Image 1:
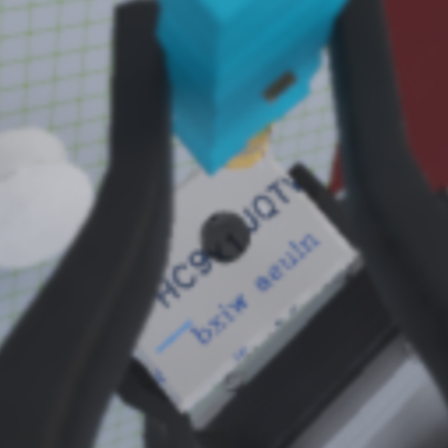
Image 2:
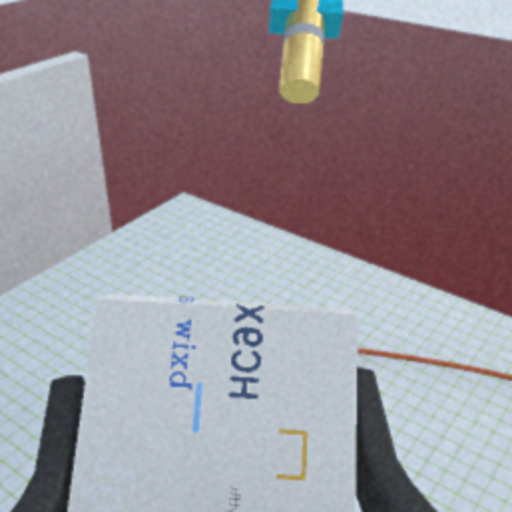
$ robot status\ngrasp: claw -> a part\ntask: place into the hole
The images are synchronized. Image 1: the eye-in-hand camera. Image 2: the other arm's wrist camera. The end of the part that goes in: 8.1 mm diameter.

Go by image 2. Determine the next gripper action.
Move the part 6.3 mm left and 3.8 mm towards the camera. Then push it straight in.
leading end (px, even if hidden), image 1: x=236, y=138
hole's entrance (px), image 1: x=224, y=237
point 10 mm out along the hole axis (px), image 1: x=223, y=230
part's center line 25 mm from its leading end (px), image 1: x=243, y=94
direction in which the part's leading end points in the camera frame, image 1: [-0.06, 0.35, 0.93]
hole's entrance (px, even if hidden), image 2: x=252, y=332
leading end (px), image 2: x=299, y=91
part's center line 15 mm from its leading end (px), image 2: x=304, y=30
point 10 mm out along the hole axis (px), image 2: x=255, y=278
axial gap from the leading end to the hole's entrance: 52.7 mm
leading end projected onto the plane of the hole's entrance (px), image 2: x=287, y=340
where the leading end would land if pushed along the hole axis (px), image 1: x=239, y=196
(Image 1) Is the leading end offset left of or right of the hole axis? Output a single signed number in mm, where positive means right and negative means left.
2.5
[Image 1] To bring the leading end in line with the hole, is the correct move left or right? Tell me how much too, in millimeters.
2.5 mm left
